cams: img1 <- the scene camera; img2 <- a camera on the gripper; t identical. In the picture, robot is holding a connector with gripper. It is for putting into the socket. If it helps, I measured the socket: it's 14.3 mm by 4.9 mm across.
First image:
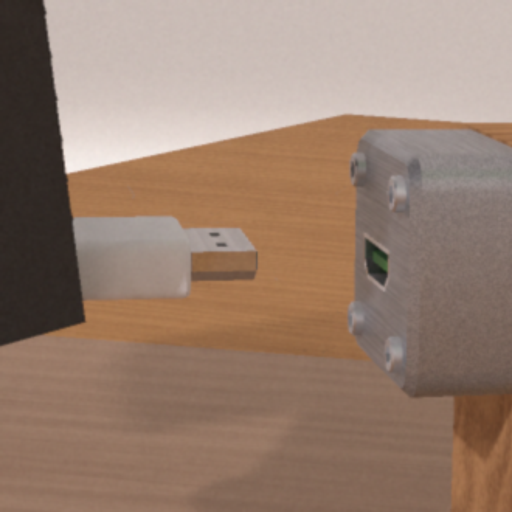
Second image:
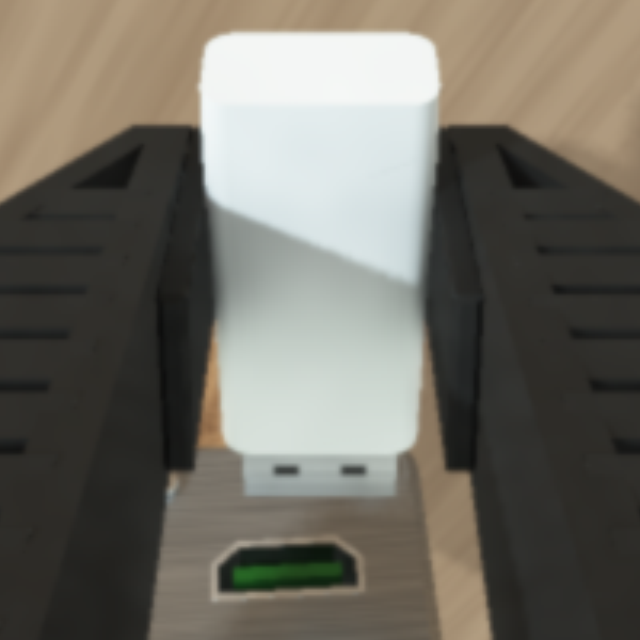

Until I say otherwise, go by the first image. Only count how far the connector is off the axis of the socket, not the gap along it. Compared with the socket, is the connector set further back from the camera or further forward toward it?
Further back

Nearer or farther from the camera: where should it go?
nearer

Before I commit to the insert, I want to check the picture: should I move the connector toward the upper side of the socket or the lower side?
Move it toward the lower side in the picture.

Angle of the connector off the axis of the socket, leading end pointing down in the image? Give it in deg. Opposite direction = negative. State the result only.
0
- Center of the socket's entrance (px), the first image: [376, 263]
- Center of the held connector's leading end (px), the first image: [249, 255]
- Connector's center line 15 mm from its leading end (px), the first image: [137, 257]
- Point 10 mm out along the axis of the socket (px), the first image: [304, 264]
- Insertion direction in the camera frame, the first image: [0.96, -0.03, 0.28]
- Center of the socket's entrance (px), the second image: [287, 567]
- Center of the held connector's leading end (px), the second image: [320, 475]
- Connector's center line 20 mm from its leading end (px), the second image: [320, 337]
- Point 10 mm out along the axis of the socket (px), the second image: [286, 511]
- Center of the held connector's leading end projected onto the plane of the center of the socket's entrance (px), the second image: [320, 573]
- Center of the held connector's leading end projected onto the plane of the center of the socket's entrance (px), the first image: [371, 252]
